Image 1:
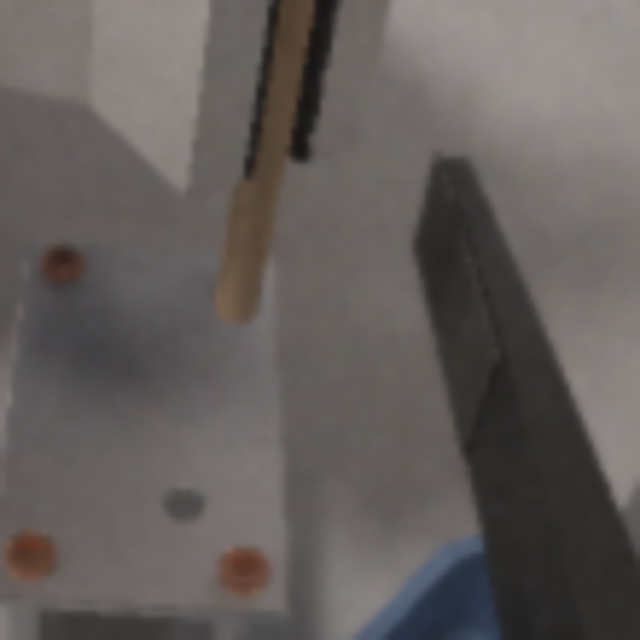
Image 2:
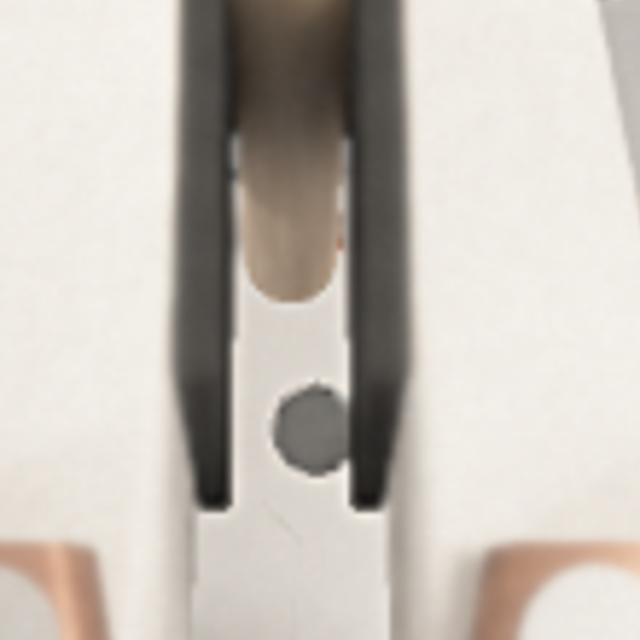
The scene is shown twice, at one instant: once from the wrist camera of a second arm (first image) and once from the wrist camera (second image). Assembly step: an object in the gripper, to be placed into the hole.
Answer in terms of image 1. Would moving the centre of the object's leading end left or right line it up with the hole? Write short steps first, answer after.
Lower end at [236, 307], hole at [184, 503]
Gap along the axis ≈ 35.0 mm
Pushed straight in, it lands at [199, 504]
Its miss has a component of 15.0 px right
Scale that way ≈ 8.12 px/mm
Offset = 15.0 / 8.12 = 1.8 mm
Answer: Left
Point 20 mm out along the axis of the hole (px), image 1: [202, 399]
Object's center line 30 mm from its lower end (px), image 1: [276, 72]
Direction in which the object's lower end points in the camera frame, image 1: [-0.04, 0.72, 0.69]
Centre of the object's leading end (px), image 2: [290, 257]
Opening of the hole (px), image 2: [316, 428]
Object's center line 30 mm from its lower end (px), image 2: [290, 44]
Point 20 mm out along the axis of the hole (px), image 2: [319, 350]
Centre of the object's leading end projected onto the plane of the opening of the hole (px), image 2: [290, 412]

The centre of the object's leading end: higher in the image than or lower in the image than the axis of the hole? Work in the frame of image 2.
Higher

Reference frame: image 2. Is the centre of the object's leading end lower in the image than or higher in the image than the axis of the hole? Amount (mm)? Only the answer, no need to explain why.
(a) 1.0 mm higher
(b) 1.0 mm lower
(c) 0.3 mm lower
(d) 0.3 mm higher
a
